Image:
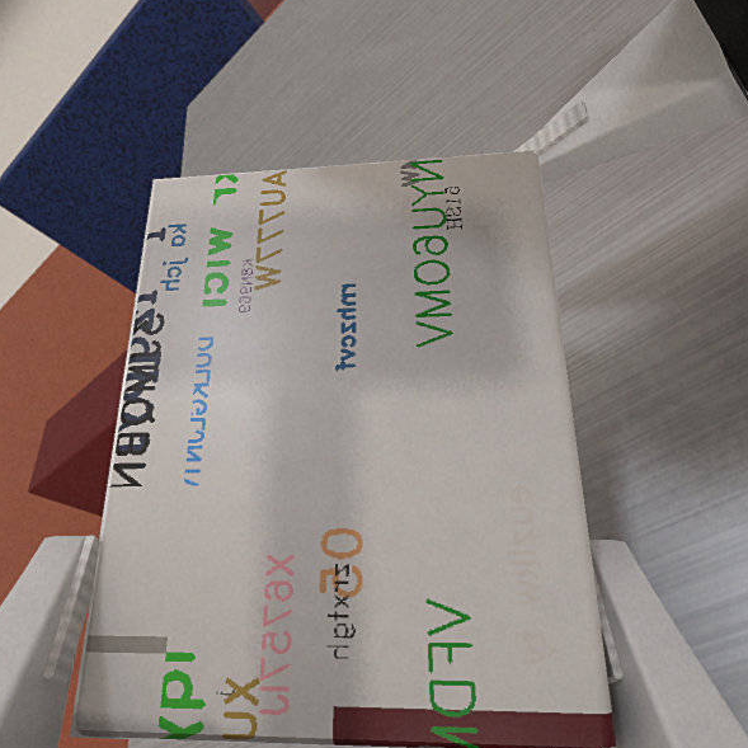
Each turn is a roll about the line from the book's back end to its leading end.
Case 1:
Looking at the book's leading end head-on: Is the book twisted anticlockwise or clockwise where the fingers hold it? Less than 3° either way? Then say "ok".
clockwise
